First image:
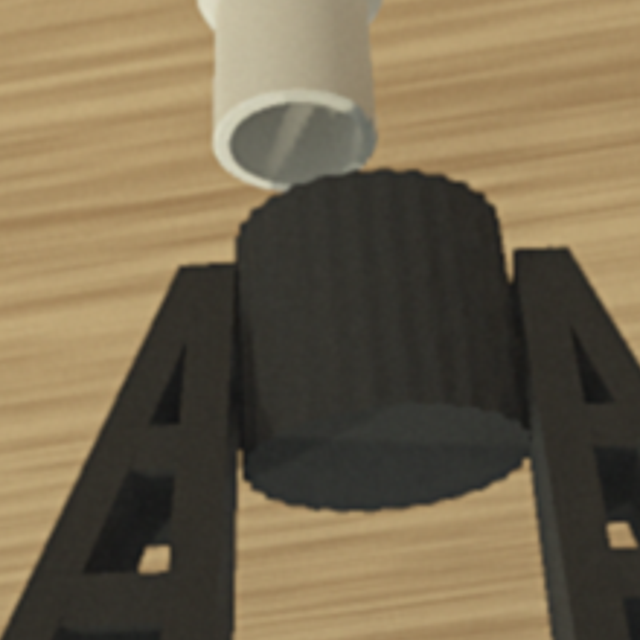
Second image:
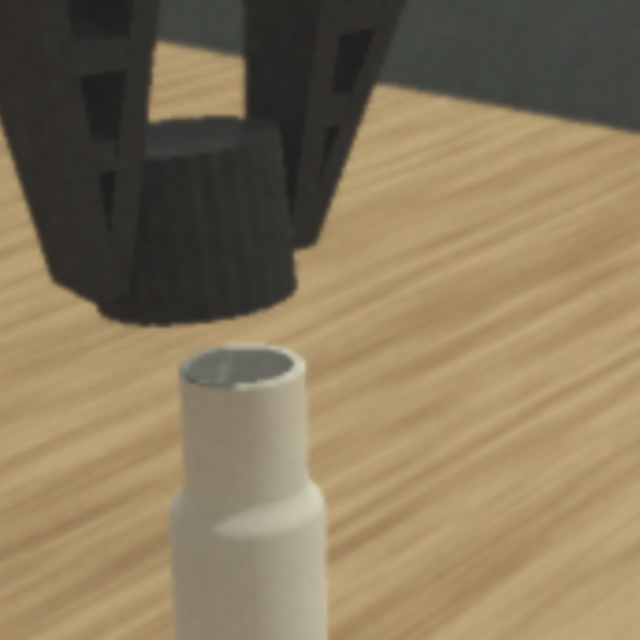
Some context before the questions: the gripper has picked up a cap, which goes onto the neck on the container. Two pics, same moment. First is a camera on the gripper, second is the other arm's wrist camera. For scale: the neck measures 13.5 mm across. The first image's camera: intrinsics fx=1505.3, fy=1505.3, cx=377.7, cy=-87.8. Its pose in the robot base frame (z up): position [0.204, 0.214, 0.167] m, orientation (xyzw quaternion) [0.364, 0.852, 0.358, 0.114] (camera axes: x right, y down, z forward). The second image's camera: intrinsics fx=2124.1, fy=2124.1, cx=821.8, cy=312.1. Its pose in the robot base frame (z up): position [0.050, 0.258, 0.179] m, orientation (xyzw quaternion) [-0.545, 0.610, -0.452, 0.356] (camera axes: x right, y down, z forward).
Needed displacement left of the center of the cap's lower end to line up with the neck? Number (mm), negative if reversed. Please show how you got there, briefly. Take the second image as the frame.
Leading end at [198, 297], neck at [242, 364]
Gap along the axis ≈ 9.2 mm
Pushed straight on, it lands at [202, 377]
Its miss has a component of 40.6 px left
Scale that way ≈ 9.51 px/mm
Offset = 40.6 / 9.51 = 4.3 mm
Answer: -4.3

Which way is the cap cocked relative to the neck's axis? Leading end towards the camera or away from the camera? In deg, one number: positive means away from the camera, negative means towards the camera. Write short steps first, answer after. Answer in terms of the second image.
If it were straight, the cap would be seen about 70° from end-on
It's seen about 75° from end-on
Its tail end leans 75 - 70 = 5° away from the camera, so its leading end points towards the camera
Answer: -5

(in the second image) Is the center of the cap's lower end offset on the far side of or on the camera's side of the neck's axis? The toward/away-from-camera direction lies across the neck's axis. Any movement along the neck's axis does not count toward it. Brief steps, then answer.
The second image: leading end at [198, 297], neck at [242, 364]
The first image: leading end at [367, 236], neck at [296, 144]
Let g be the gap along the axis, d the offset away from the second image's camera, and s the offset to the right in the second image
s ≈ -4.3 mm
In the second image it looks 7.4 mm out along the axis: 0.93 g + 0.36 d = 7.4
In the first image it looks 5.3 mm across the axis (right is positive): -0.61 d - 0.79 s = 5.3
Solving: g = 9.2 mm, d = -3.1 mm
Answer: camera's side

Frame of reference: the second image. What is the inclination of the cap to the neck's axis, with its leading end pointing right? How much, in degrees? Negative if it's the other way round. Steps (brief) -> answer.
Leading end at [198, 297]
10 mm back along its center line: [186, 207]
If it were straight, that would be at [194, 208]
The difference has a component of 8.3 px left
At about 9.89 px/mm, that's 8.3 / 9.89 = 0.8 mm
Its tail end leans asin(0.8 / 10) = 5° that way, so its leading end points right
Answer: 5

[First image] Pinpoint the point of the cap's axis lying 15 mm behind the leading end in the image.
[385, 425]

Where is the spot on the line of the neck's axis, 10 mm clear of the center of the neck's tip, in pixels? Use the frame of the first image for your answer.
[299, 248]

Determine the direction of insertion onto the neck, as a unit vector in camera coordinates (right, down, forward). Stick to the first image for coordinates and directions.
[-0.07, -0.69, 0.72]

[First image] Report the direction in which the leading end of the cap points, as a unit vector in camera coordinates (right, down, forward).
[-0.09, -0.76, 0.64]

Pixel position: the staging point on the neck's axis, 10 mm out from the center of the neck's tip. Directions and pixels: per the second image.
[239, 279]

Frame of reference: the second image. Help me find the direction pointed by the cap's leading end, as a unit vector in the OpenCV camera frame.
[0.04, 0.95, 0.30]

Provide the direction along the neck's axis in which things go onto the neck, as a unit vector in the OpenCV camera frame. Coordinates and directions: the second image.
[-0.06, 0.94, 0.34]

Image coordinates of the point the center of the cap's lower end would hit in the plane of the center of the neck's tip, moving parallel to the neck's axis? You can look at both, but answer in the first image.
[360, 142]
